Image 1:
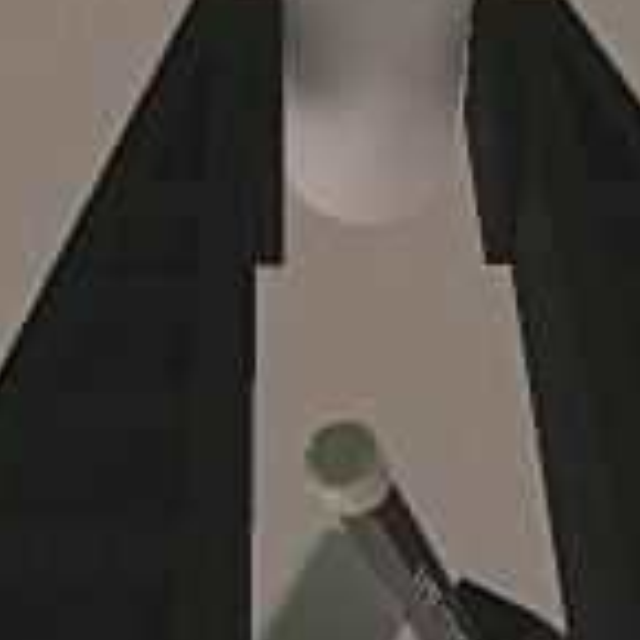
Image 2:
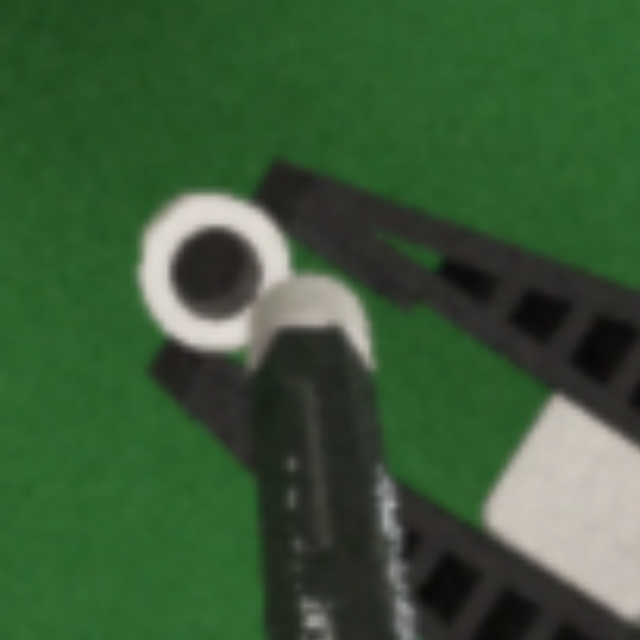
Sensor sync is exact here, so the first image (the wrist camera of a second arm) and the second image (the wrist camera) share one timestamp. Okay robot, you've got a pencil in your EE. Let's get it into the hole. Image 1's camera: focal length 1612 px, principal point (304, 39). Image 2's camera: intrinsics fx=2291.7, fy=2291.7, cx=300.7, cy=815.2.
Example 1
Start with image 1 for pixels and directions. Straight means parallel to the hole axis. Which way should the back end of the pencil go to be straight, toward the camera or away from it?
Away from the camera, by 9°.

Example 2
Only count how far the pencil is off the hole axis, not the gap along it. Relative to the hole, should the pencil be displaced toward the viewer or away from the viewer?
Away from the viewer

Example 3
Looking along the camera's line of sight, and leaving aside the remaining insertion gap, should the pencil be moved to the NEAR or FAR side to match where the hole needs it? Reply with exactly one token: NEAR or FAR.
FAR

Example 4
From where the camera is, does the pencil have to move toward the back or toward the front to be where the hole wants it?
back

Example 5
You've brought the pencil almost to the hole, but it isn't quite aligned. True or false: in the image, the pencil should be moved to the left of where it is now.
False

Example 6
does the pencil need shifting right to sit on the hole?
yes

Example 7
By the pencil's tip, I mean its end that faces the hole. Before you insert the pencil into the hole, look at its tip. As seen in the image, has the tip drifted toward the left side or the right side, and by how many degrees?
The left side, 20 degrees

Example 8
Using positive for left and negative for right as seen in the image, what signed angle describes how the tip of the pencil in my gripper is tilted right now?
20°

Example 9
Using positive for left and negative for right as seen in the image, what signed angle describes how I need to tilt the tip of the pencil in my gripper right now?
-20°
